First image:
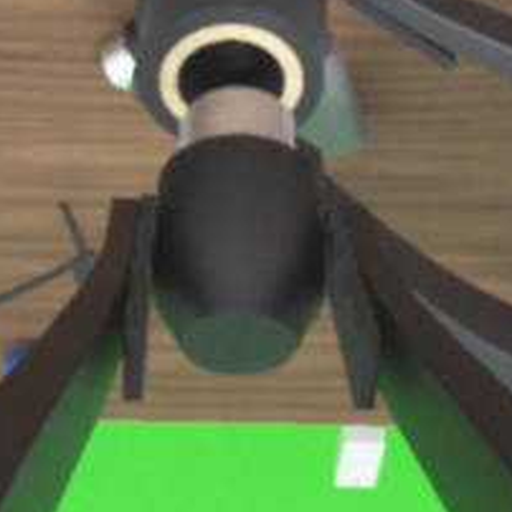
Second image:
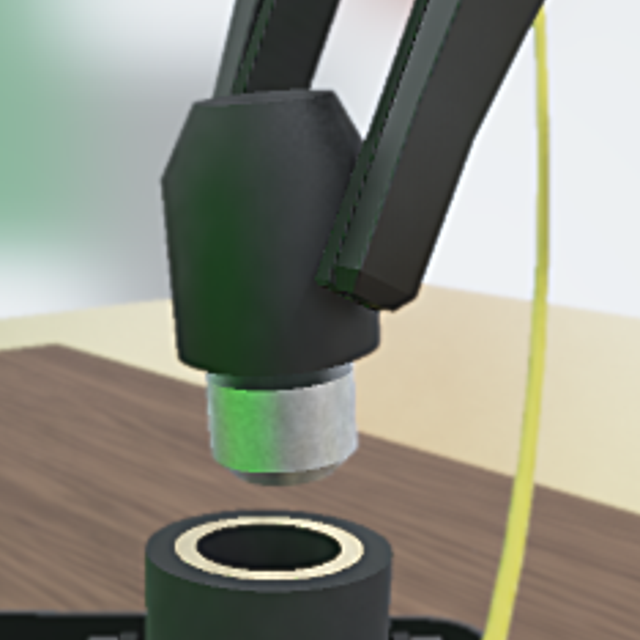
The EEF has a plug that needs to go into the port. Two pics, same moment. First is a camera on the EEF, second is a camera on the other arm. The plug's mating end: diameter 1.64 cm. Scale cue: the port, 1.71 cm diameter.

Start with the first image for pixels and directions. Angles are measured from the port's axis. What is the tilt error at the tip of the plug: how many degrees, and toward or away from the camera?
6.1° toward the camera

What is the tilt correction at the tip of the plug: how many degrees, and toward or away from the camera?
6.1° away from the camera

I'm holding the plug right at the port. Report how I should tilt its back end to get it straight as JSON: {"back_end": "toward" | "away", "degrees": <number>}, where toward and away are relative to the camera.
{"back_end": "toward", "degrees": 6.1}

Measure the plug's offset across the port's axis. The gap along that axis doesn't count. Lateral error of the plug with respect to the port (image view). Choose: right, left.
Right

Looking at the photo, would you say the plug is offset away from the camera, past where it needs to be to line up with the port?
No

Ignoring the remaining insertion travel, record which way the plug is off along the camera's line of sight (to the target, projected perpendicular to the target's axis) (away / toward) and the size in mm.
Toward, 1.5 mm
